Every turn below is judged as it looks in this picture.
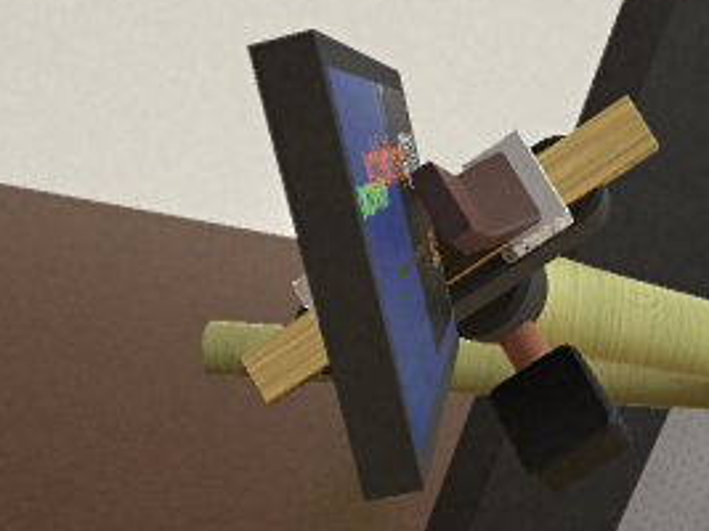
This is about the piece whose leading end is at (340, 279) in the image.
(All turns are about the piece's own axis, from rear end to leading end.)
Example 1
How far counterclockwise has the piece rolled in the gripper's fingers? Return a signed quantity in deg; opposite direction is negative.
-21

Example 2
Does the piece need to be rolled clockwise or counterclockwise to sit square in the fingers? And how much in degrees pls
counterclockwise, 21°
